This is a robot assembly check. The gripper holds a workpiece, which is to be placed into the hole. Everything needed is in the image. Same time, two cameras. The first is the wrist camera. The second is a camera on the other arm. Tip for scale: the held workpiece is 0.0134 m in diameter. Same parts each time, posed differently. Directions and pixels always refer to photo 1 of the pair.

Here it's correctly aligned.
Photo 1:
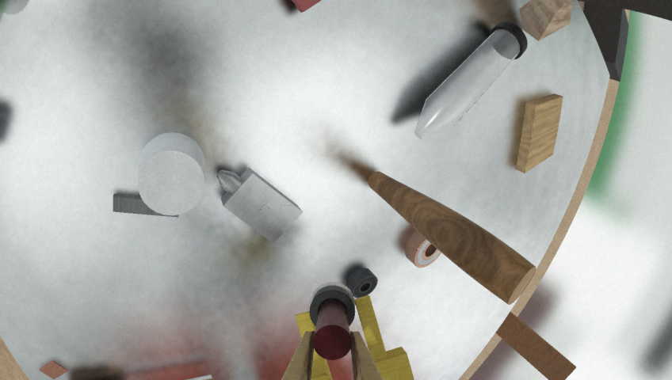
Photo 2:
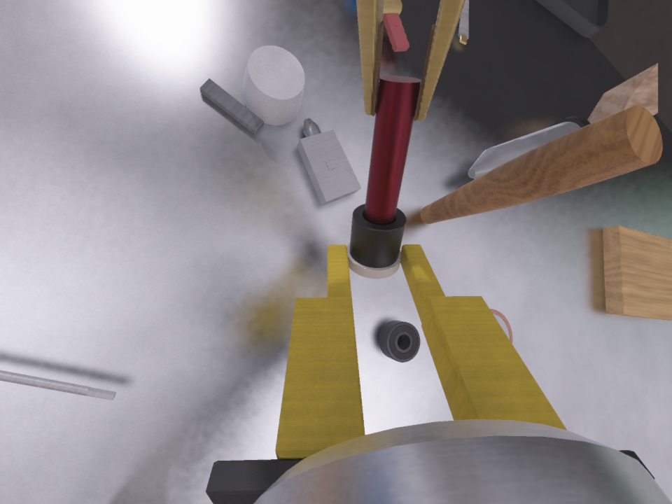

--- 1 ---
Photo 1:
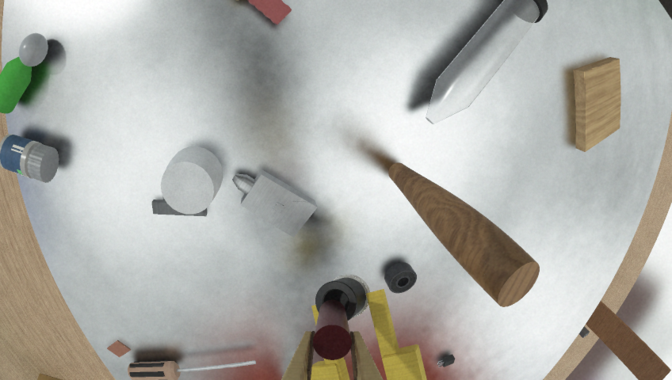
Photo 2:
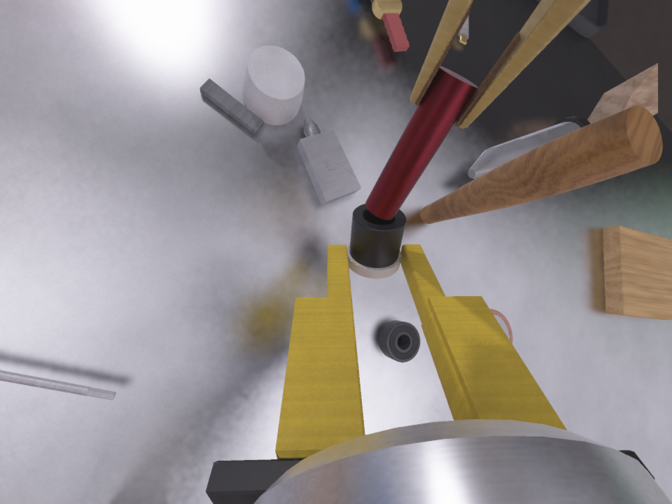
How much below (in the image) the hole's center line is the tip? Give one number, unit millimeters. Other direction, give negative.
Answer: +4.1
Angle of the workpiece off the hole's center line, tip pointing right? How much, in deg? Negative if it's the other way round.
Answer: -19
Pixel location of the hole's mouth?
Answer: [335, 302]

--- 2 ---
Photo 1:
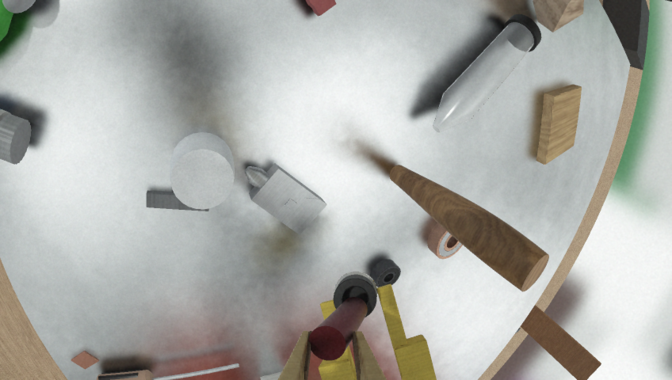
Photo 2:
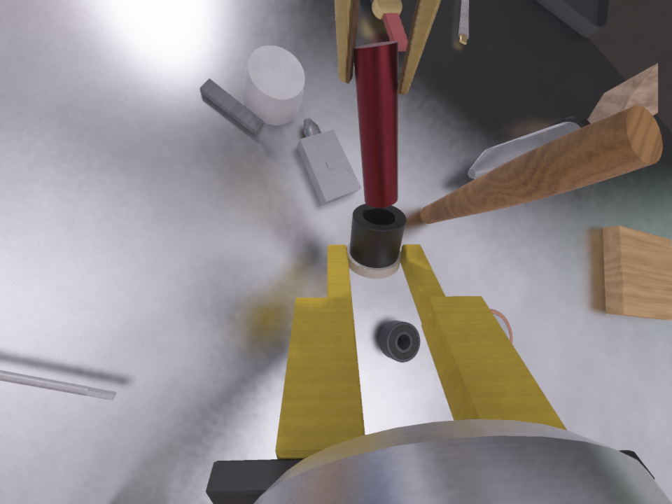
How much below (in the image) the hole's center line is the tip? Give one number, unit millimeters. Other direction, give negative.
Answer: +3.5
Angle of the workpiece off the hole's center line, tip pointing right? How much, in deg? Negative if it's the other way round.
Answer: +9
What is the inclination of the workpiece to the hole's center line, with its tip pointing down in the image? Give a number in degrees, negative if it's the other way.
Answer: -2
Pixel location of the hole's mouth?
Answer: [355, 299]
